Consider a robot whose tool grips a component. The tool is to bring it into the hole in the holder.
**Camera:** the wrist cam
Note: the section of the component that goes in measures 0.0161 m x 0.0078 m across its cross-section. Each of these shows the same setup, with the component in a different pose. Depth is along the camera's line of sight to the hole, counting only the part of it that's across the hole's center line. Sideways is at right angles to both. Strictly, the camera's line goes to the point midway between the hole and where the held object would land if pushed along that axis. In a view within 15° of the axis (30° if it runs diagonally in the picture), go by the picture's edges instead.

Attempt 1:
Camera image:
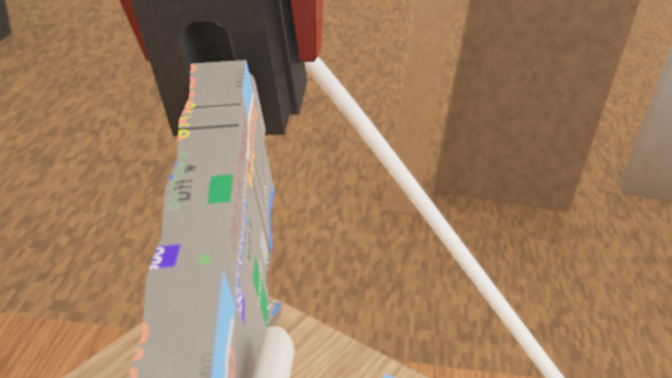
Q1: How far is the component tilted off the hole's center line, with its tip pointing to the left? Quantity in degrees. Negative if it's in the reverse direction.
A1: 7
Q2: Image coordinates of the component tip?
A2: (239, 104)
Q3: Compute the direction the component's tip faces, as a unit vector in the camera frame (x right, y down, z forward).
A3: [-0.14, -0.71, 0.69]

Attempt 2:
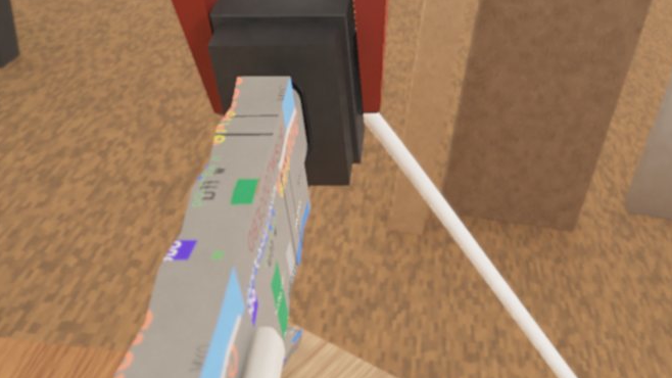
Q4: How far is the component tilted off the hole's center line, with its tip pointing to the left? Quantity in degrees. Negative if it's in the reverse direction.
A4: 0
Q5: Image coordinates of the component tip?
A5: (283, 121)
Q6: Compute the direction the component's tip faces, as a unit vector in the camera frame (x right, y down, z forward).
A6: [-0.03, -0.66, 0.75]

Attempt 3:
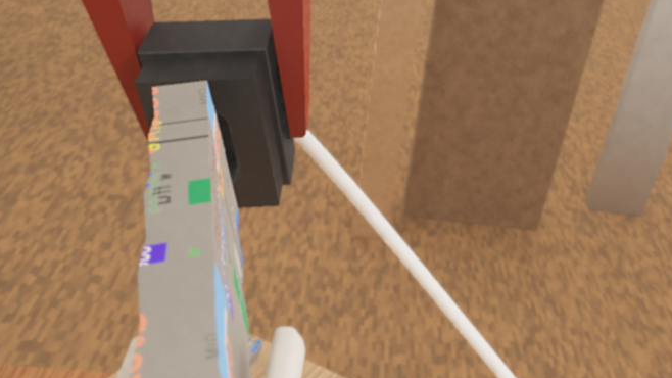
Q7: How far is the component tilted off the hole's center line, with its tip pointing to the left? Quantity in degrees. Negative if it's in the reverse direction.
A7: 9
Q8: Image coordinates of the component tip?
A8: (198, 129)
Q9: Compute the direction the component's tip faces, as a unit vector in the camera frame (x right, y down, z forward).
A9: [-0.27, -0.63, 0.73]

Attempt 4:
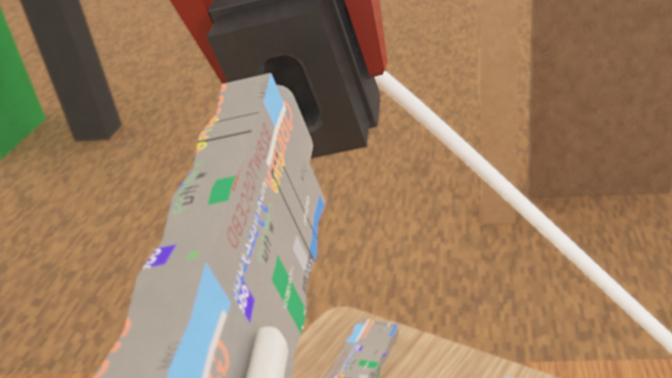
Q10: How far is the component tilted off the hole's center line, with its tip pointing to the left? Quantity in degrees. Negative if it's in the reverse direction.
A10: 0
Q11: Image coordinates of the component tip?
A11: (284, 121)
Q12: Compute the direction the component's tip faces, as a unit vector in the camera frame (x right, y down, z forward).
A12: [-0.03, -0.66, 0.75]

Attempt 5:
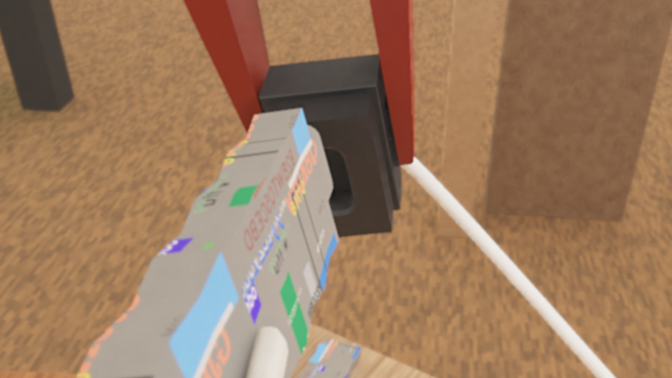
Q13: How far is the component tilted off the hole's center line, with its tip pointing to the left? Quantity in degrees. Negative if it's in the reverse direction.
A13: -6
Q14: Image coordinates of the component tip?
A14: (308, 161)
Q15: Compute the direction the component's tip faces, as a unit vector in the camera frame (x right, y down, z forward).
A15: [0.03, -0.54, 0.84]

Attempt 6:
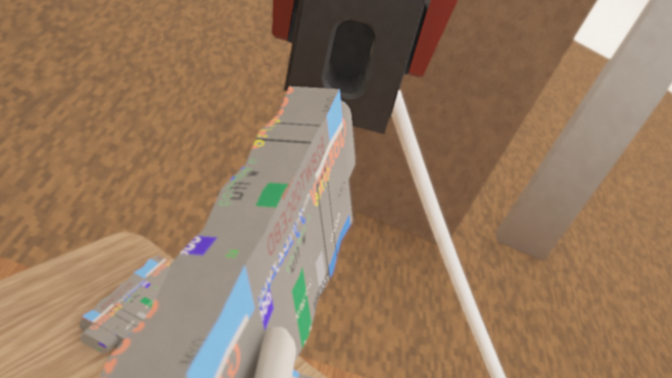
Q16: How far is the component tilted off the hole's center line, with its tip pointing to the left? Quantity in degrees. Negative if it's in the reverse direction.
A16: -9
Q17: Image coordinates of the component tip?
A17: (334, 134)
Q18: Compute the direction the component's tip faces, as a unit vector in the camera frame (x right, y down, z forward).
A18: [0.11, -0.62, 0.77]

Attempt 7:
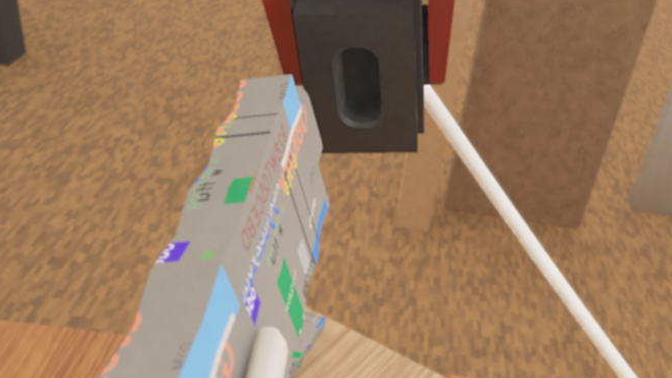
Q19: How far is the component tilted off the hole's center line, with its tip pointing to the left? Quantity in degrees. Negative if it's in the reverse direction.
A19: -2
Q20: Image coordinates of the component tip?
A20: (296, 121)
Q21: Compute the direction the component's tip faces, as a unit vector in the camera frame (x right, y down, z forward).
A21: [0.00, -0.66, 0.75]
